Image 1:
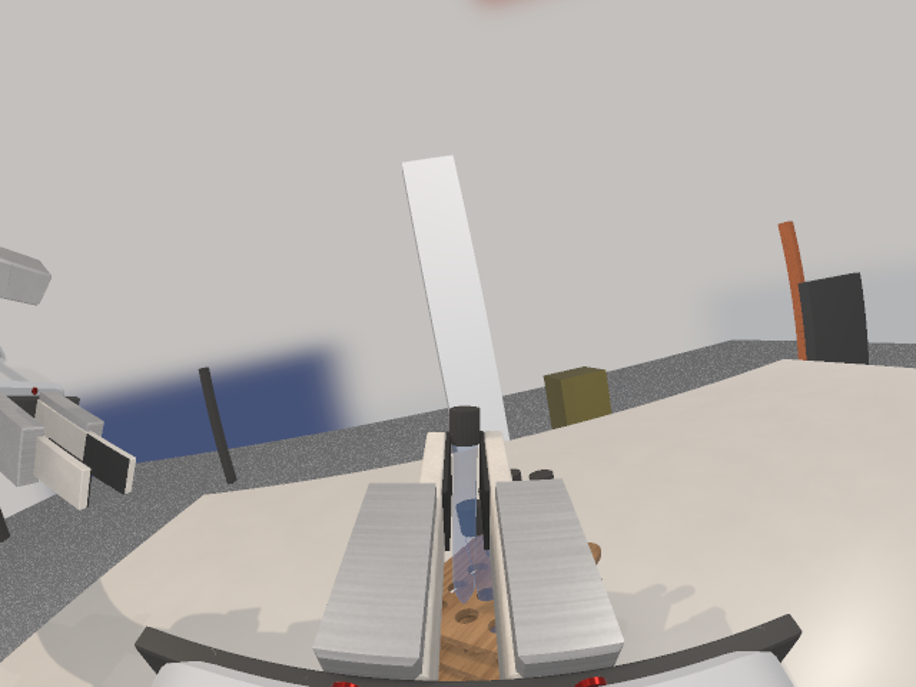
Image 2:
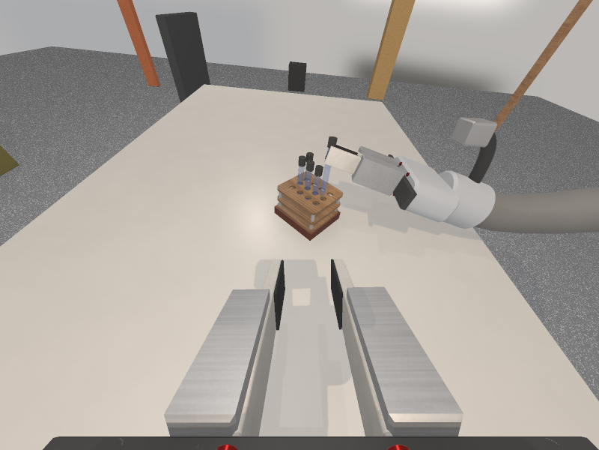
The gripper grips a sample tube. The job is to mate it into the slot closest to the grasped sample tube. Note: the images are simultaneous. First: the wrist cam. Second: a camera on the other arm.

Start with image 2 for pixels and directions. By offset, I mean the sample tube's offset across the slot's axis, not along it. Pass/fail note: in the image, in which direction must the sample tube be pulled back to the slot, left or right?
Right

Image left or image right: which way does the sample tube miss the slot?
Image left

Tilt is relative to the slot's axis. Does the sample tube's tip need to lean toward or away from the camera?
It needs to lean away from the camera.
